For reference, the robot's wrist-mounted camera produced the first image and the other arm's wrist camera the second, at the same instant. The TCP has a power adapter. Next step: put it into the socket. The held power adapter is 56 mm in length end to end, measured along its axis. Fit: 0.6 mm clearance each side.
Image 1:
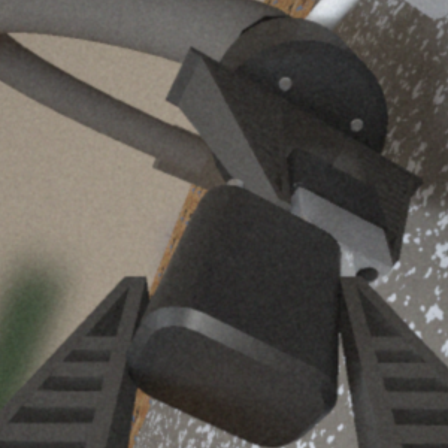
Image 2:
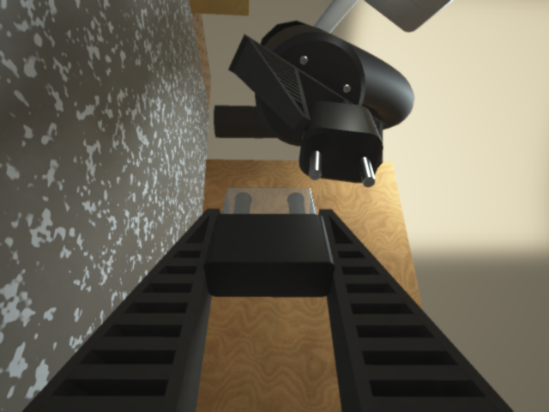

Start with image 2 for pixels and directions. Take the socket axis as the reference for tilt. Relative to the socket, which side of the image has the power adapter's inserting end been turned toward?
Left

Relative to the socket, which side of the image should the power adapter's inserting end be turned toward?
Right

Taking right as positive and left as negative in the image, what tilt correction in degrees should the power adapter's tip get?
8°

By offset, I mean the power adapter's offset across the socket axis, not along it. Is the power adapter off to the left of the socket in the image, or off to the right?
It's off to the right.

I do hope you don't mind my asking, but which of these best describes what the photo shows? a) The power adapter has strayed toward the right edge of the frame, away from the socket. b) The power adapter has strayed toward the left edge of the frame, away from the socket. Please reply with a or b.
a

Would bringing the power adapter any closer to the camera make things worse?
Yes

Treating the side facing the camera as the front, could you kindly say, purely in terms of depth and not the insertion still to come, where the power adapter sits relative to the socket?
In front of it
